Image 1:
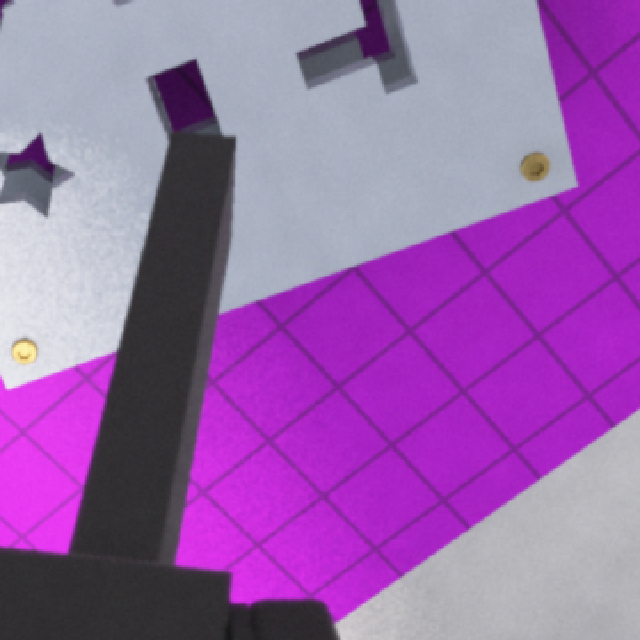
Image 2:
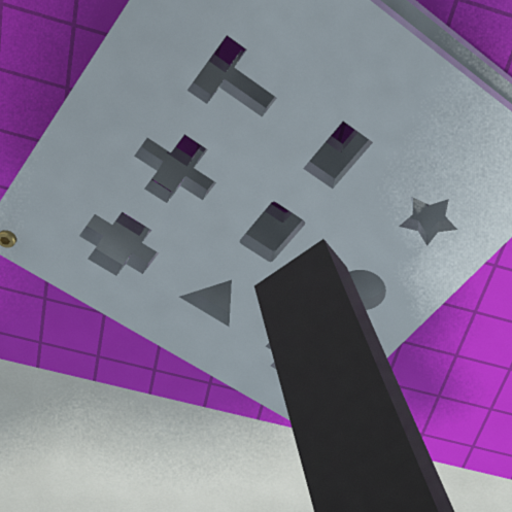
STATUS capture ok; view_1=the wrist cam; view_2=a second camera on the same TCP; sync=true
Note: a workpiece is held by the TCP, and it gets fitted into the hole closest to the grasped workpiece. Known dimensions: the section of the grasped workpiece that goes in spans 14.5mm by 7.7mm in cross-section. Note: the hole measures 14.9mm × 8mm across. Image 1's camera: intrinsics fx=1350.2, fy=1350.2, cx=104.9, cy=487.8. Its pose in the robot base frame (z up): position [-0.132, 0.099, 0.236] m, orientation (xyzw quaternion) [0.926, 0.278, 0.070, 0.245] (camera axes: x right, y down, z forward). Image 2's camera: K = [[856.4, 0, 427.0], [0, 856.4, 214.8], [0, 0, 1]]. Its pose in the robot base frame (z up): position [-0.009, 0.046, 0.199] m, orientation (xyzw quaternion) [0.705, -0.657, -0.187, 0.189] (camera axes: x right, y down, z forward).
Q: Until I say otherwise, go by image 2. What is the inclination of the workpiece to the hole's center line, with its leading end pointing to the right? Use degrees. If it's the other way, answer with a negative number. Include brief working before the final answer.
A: Leading end at (301, 276)
50 mm back along its center line: (376, 490)
If it were straight, that would be at (244, 506)
The difference has a component of 125.2 px to the right
At about 7.96 px/mm, that's 125.2 / 7.96 = 15.7 mm
Its rear end leans asin(15.7 / 50) = 18° that way, so its leading end points to the left
So: -18
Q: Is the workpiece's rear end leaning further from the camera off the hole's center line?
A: No
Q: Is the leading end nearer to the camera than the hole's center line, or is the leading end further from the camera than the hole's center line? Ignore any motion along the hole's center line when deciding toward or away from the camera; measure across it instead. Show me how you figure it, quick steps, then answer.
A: Image 2: leading end at (301, 276), hole at (337, 155)
Image 1: leading end at (202, 187), hole at (187, 115)
Let g be the gap along the axis, d the offset away from image 2's camera, and s the offset to the right in image 2
s ≈ -1.5 mm
In image 2 it looks 21.9 mm out along the axis: 0.46 g + 0.89 d + 0.01 s = 21.9
In image 1 it looks 8.5 mm out along the axis: 0.25 g - 0.81 d + 0.53 s = 8.5
Solving: g = 43.7 mm, d = 2.0 mm
So: Further
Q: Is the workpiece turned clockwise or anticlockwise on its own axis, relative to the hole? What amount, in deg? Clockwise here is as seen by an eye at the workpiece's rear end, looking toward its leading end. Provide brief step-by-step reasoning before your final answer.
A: Across its leading end, its midline runs from (266, 299) to (335, 252)
Matched to the hole, that would run from (277, 307) to (324, 244)
So it's rolled about 21° clockwise
So: 21 degrees clockwise
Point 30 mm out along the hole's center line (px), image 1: (198, 174)
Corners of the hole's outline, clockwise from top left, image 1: (144, 78), (196, 58), (229, 152), (179, 171)
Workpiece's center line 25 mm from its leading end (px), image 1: (175, 317)
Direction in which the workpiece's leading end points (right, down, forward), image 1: [0.16, -0.71, 0.68]
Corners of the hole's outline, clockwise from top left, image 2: (343, 120), (373, 142), (332, 189), (302, 168)
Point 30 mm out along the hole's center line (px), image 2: (320, 228)
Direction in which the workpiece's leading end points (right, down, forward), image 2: [-0.31, -0.49, 0.82]
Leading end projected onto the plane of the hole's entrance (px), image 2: (329, 161)
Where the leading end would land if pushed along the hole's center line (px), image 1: (185, 99)
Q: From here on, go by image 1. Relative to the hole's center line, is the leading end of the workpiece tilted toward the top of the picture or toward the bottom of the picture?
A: Up
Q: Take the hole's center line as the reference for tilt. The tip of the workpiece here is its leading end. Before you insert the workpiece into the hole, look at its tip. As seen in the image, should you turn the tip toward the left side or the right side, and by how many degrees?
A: The left side, 9 degrees
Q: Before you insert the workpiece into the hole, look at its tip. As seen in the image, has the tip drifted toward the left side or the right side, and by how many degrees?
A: The right side, 9 degrees
